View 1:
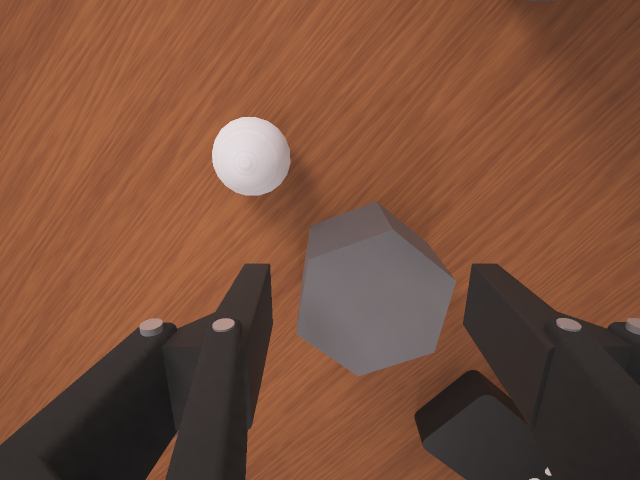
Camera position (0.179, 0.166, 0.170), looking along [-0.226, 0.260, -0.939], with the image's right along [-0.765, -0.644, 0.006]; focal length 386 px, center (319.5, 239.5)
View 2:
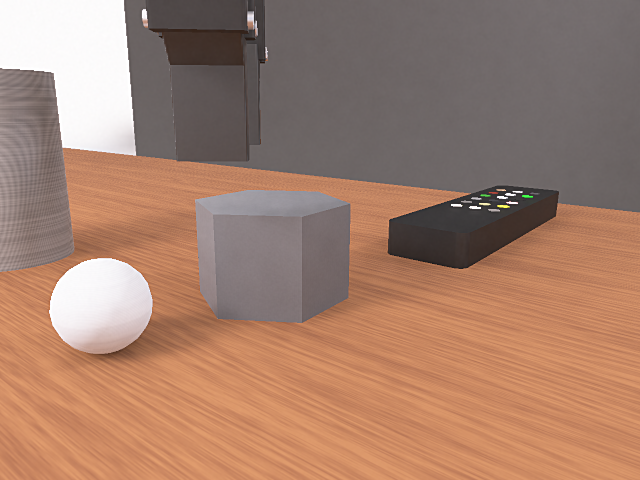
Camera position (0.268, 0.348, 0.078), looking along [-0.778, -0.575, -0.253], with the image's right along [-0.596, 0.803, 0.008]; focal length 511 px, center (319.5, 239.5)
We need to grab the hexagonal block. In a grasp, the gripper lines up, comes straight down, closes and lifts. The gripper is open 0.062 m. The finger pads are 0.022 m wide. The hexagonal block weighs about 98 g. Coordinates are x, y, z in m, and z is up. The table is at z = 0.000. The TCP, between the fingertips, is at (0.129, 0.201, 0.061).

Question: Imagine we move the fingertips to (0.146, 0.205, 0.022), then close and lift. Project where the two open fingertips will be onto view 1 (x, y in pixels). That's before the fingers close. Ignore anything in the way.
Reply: (242, 232) and (395, 232)

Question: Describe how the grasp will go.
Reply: A finger hits the hexagonal block on the way in.
